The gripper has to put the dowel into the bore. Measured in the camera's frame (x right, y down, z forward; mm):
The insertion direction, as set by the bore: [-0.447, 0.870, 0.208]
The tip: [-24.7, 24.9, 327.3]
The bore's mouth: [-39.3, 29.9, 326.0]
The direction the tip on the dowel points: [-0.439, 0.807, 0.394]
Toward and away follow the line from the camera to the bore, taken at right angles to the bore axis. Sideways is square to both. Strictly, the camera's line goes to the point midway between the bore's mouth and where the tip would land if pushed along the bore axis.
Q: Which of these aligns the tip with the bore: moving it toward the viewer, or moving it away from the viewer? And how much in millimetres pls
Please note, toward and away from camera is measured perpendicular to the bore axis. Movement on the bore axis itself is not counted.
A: toward, 3.0 mm

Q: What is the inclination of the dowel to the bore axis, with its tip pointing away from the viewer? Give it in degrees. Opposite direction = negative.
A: 11

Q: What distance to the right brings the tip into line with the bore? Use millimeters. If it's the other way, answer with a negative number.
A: -10.9
